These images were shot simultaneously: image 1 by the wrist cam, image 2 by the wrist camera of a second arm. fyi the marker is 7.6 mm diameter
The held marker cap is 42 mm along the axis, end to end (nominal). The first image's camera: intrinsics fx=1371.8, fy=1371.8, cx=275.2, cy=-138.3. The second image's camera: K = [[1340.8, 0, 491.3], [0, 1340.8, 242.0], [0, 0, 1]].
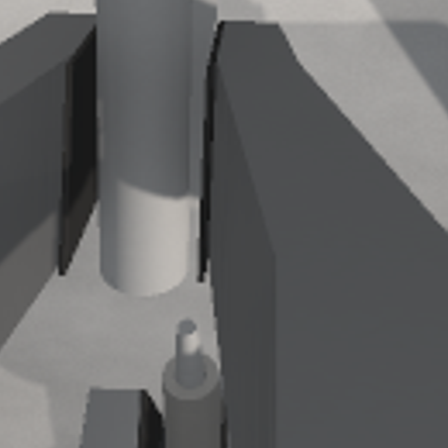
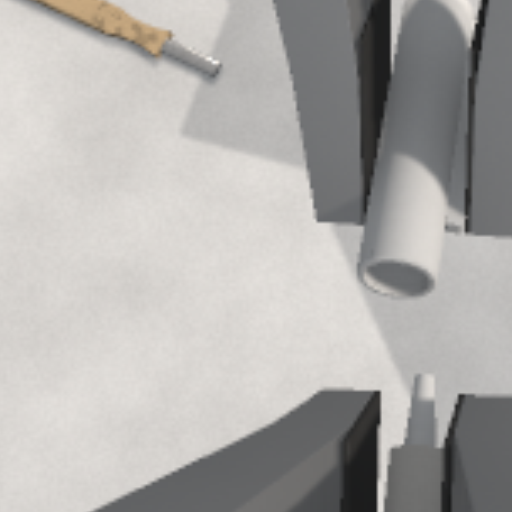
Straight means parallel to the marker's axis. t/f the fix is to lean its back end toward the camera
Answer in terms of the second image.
true
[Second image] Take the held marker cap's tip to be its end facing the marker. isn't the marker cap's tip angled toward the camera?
yes
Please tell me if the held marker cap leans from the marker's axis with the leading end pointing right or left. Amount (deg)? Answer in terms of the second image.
left, 4°
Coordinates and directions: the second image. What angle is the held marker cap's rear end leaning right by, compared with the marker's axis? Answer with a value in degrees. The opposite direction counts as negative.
4
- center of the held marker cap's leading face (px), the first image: (144, 267)
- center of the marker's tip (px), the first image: (186, 327)
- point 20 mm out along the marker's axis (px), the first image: (177, 208)
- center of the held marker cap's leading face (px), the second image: (396, 279)
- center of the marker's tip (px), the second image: (424, 376)
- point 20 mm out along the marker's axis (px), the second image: (435, 220)
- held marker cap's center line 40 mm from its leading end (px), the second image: (436, 25)
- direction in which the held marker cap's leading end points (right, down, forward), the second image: [-0.10, 0.85, -0.52]
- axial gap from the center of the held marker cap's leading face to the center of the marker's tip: 12 mm
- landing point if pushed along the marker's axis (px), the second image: (389, 372)
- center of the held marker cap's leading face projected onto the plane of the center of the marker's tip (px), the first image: (150, 334)
